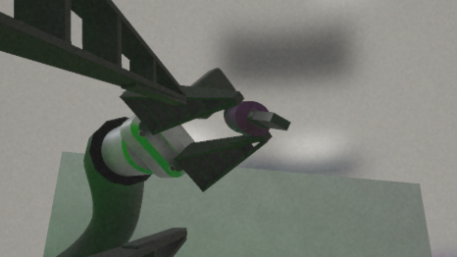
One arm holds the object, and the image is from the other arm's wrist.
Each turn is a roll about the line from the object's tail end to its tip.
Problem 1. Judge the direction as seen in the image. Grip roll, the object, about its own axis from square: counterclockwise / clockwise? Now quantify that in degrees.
Counterclockwise, 25.0°

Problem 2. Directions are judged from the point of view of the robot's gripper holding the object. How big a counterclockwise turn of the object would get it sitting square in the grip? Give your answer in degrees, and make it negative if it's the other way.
+25.0
